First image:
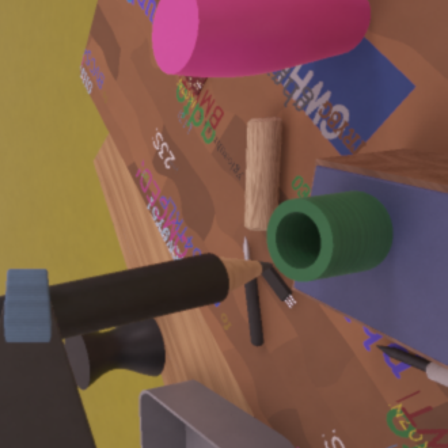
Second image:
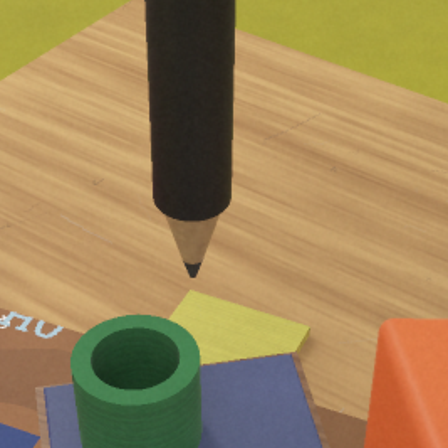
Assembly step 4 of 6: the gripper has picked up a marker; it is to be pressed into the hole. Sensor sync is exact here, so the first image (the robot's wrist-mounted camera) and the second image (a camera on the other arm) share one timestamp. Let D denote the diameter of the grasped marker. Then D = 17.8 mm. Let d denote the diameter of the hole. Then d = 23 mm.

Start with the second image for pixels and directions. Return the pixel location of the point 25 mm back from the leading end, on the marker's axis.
[192, 193]

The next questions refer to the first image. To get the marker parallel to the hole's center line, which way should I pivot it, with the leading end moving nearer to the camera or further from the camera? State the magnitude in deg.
0.8 degrees further

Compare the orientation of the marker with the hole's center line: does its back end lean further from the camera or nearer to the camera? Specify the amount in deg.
0.8 degrees further

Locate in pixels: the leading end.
[270, 264]

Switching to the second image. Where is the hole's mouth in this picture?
[135, 358]

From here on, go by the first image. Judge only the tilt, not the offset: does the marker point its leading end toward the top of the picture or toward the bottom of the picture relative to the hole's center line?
up

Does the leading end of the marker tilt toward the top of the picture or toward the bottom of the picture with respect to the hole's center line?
up

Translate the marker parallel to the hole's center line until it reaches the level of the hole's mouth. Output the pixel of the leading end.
[328, 255]

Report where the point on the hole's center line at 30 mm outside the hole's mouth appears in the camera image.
[232, 250]

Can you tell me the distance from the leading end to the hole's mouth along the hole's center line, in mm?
25.5

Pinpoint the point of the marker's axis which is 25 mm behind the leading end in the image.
[210, 278]

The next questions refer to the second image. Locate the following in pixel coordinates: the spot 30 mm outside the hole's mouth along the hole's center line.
[128, 267]

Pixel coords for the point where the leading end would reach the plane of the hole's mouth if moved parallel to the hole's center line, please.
[195, 351]

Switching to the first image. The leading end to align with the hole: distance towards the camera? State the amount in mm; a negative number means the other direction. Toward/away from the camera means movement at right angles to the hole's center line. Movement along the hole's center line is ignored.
-13.5

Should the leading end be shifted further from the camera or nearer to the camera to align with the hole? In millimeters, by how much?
13.5 mm further

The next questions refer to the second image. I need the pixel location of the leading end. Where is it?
[192, 275]

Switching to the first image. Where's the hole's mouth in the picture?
[297, 240]

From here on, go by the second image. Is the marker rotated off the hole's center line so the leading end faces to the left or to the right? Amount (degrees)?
0.7 degrees left
